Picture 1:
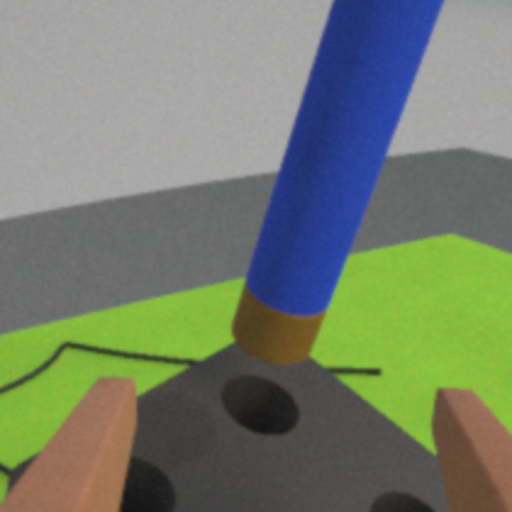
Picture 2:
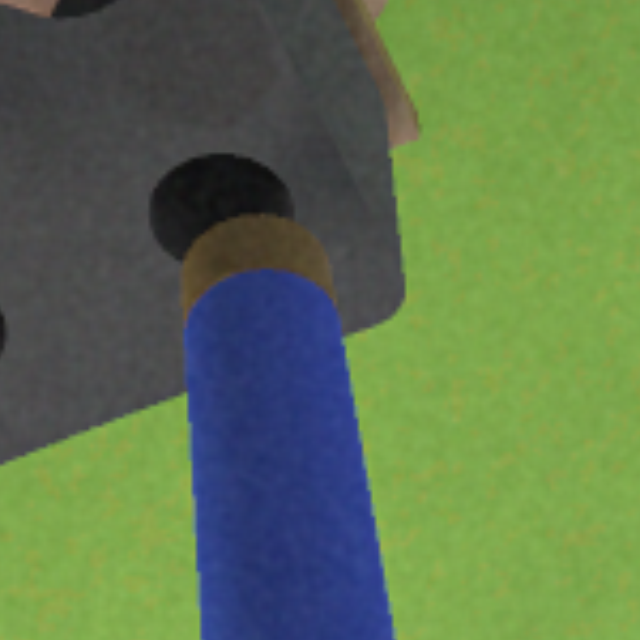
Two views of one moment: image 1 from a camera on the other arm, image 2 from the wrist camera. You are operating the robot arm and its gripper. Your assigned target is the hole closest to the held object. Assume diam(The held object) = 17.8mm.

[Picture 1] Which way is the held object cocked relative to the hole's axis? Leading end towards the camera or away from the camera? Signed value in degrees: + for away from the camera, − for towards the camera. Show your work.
If it were straight, the held object would be seen about 54° from end-on
It's seen about 55° from end-on
Its tail end leans 55 - 54 = 1° away from the camera, so its leading end points towards the camera
Answer: -1

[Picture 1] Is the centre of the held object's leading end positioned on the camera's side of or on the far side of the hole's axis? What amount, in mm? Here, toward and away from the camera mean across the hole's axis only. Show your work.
Picture 1: leading end at (270, 340), hole at (260, 404)
Picture 2: leading end at (255, 273), hole at (221, 214)
Let g be the gap along the axis, d the offset away from picture 1's camera, and s the offset to the right in picture 1
s ≈ -3.9 mm
In picture 1 it looks 13.2 mm out along the axis: 0.76 g + 0.65 d + 0.01 s = 13.2
In picture 2 it looks 4.3 mm across the axis (right is positive): 0.75 d - 0.66 s = 4.3
Solving: g = 15.5 mm, d = 2.3 mm
Answer: far side, 2.3 mm
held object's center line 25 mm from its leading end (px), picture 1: (304, 241)
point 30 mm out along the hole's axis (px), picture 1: (309, 301)
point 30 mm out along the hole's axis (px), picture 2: (216, 353)
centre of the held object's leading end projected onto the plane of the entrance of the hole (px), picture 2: (255, 205)
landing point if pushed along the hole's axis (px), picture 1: (247, 391)

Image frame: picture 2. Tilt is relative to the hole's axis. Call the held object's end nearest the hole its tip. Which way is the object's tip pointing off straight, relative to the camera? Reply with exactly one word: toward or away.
away

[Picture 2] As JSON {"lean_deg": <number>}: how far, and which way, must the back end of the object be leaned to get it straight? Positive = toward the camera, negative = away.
{"lean_deg": -3}
